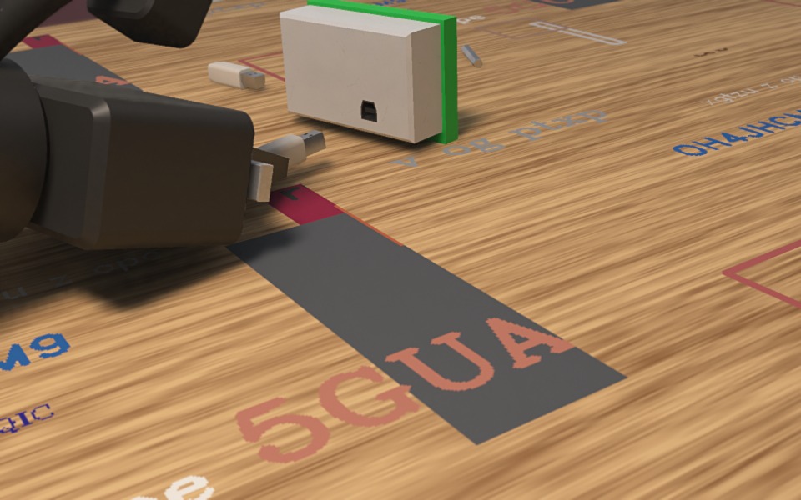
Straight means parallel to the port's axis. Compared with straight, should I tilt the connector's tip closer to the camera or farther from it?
Farther from the camera.
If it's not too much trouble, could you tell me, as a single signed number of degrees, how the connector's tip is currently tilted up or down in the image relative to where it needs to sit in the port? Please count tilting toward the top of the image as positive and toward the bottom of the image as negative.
+2°
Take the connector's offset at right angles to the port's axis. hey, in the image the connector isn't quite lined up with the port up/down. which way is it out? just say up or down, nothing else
down
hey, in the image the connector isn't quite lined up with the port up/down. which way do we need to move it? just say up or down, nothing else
up
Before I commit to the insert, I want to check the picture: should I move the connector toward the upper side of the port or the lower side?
Move it toward the upper side in the picture.
